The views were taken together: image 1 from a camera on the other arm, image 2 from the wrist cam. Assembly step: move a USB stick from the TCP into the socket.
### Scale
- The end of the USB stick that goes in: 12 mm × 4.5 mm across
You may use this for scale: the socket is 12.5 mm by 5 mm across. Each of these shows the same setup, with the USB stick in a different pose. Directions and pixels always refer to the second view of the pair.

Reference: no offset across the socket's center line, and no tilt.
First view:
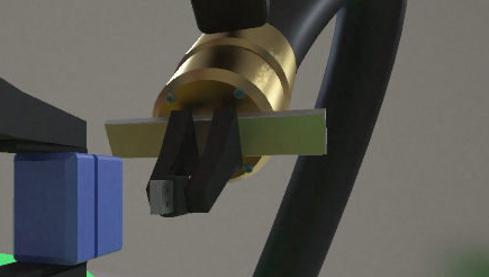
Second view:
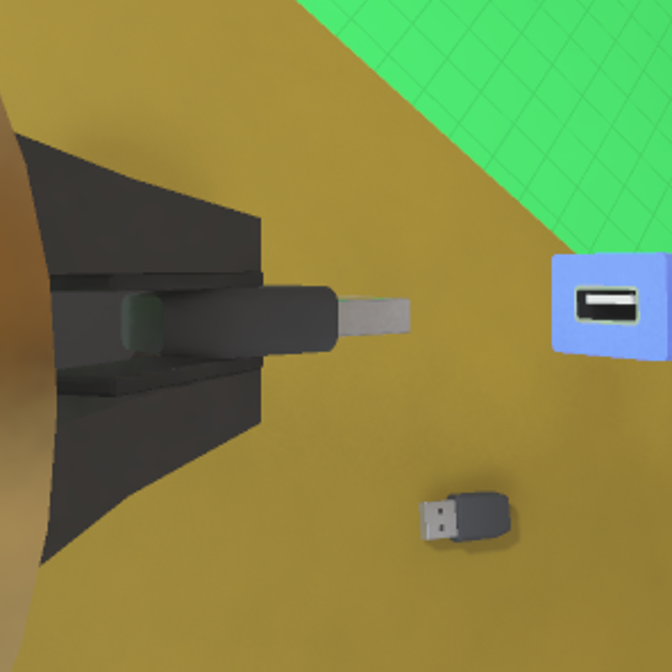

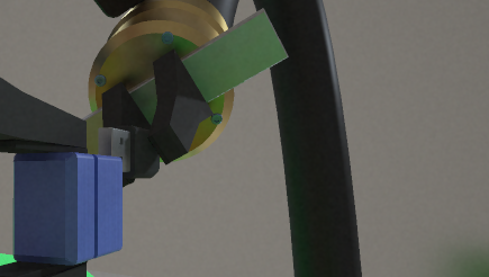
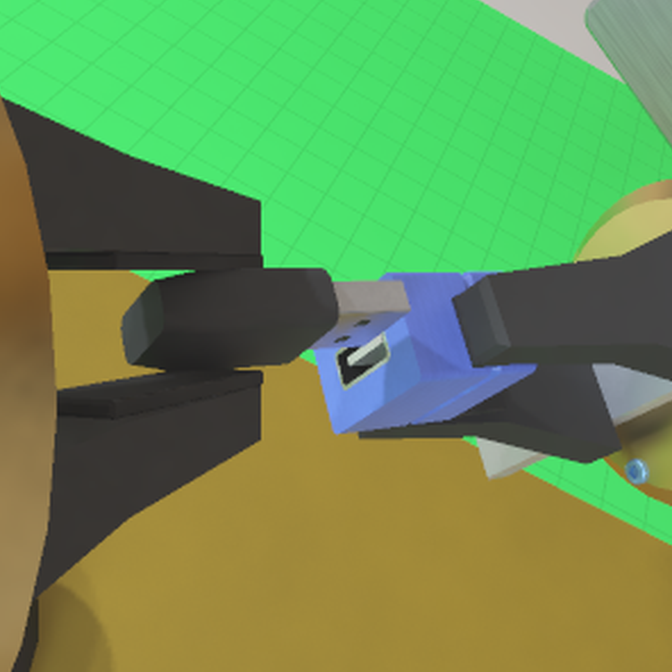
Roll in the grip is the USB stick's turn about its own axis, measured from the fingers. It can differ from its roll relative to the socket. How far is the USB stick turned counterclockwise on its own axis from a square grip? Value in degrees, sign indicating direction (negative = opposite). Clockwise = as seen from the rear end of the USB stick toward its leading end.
26

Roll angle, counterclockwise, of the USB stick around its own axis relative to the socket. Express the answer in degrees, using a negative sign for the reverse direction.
0
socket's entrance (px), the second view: (361, 356)
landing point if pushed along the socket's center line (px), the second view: (414, 312)

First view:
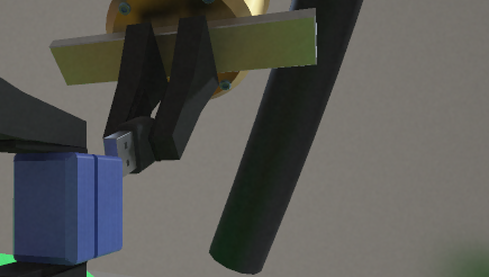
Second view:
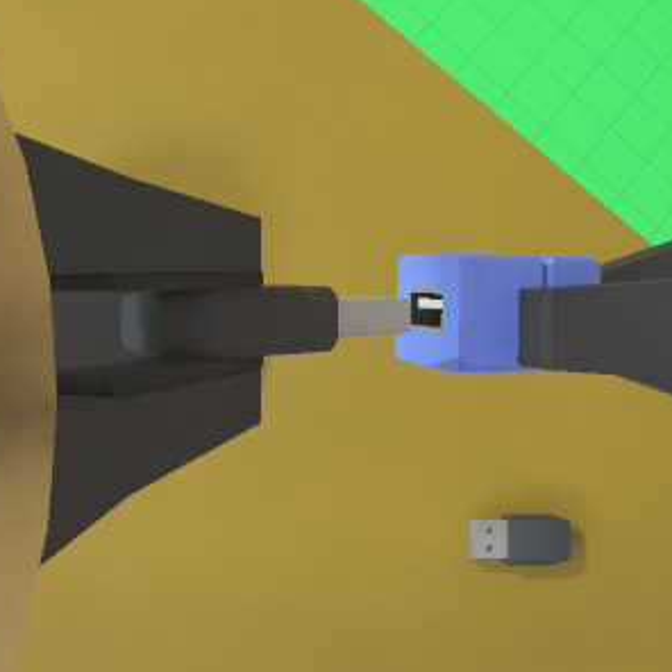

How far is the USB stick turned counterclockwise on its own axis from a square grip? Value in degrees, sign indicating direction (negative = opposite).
0

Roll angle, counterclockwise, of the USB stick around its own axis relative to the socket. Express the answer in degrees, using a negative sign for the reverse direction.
0
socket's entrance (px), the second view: (425, 309)
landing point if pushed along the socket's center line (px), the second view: (459, 314)

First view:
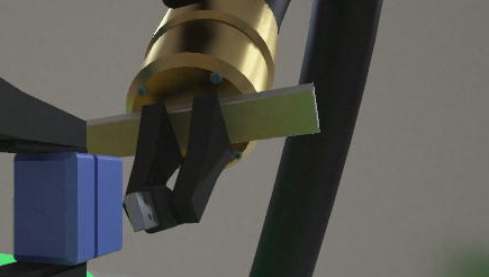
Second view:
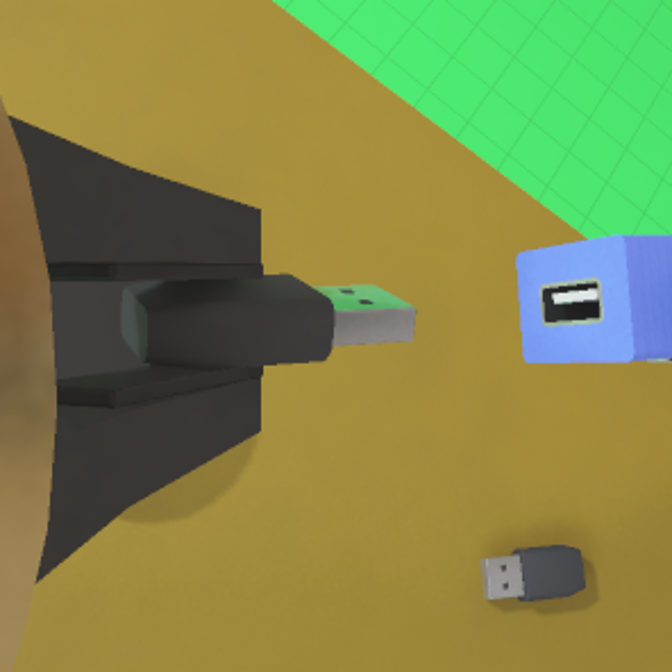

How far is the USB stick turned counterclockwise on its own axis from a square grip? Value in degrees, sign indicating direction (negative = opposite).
-14

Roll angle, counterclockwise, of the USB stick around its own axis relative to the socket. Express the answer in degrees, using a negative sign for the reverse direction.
-19
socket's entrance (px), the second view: (570, 302)
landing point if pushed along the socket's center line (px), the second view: (552, 304)

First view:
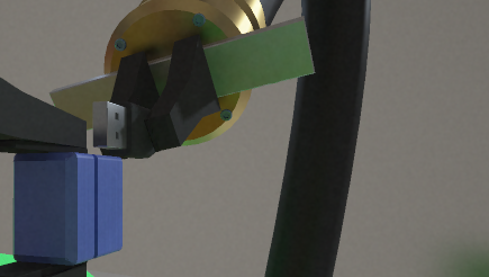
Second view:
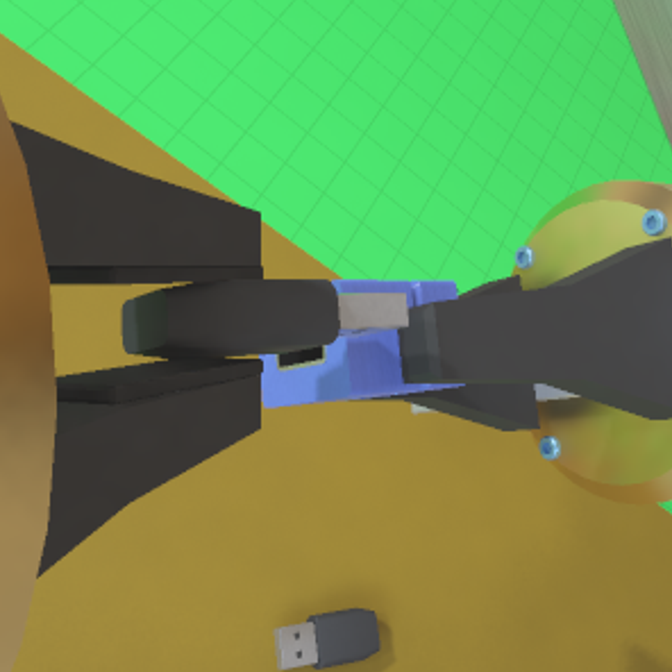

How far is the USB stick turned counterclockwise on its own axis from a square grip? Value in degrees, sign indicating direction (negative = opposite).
10

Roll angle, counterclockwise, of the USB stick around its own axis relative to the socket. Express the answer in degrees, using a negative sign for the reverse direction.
-1
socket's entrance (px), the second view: (299, 346)
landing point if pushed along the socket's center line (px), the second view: (381, 315)

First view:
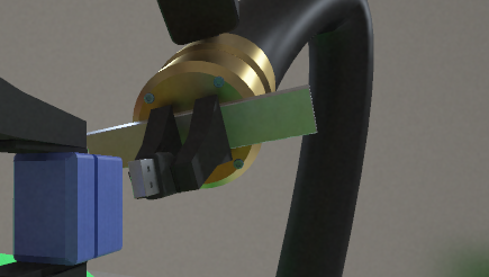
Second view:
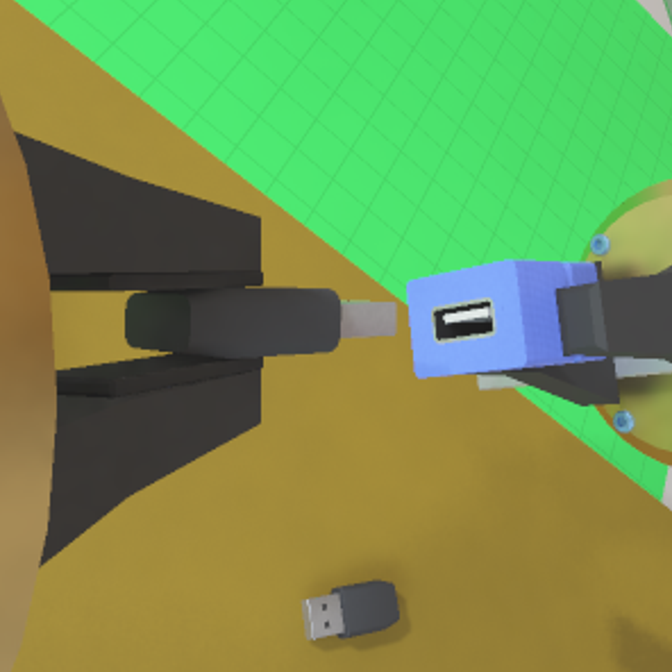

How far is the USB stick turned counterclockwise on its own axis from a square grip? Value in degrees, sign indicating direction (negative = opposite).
0

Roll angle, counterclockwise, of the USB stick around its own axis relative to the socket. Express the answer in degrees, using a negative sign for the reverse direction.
-9
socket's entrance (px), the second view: (462, 321)
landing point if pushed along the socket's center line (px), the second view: (492, 314)
